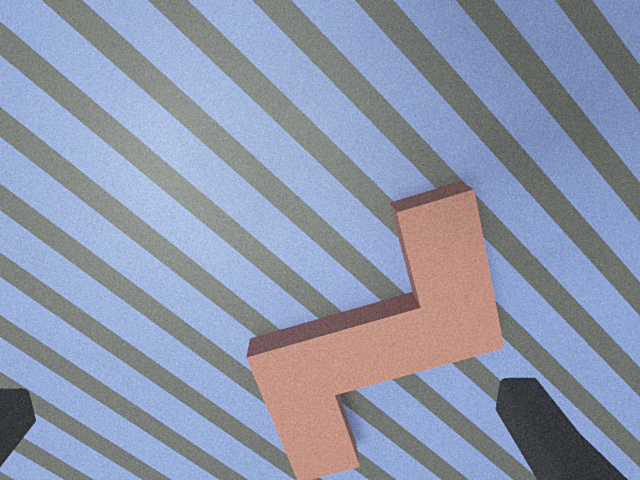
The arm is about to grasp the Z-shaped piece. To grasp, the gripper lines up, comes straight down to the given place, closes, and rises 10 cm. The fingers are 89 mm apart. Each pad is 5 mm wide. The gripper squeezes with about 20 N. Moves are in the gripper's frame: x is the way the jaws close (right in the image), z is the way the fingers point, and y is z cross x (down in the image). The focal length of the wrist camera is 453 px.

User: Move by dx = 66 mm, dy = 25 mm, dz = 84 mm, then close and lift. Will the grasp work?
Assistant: No

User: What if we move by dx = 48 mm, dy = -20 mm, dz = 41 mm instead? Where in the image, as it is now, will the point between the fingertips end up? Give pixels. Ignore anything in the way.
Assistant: (456, 232)

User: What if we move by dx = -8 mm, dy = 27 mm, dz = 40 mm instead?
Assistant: (255, 385)

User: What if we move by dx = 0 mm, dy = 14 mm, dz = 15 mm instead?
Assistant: (277, 405)
